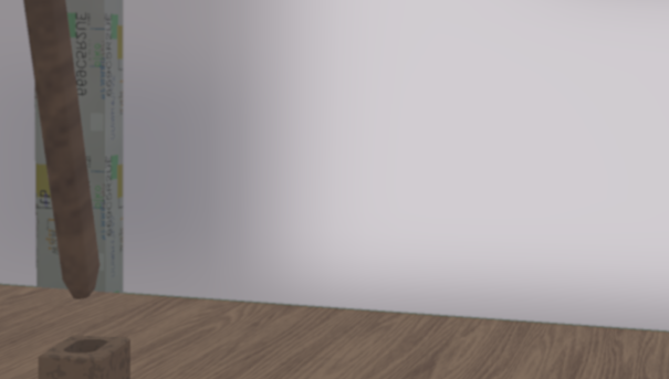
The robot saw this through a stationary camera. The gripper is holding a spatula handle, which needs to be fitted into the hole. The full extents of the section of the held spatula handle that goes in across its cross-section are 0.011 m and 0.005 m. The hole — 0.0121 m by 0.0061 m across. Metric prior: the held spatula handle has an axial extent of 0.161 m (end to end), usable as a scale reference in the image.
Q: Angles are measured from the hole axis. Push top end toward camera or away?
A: away
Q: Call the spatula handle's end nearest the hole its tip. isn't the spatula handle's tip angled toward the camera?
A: no
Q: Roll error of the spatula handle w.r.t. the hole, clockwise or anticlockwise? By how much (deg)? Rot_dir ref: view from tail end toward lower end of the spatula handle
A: anticlockwise, 1.4 degrees
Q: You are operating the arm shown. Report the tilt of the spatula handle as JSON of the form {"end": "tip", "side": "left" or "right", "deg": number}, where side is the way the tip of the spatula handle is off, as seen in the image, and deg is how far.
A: {"end": "tip", "side": "right", "deg": 6.8}
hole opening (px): x=85, y=345
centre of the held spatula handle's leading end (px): x=84, y=292
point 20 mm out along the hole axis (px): x=85, y=238
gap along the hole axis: 10 mm
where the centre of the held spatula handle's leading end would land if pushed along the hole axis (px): x=84, y=345
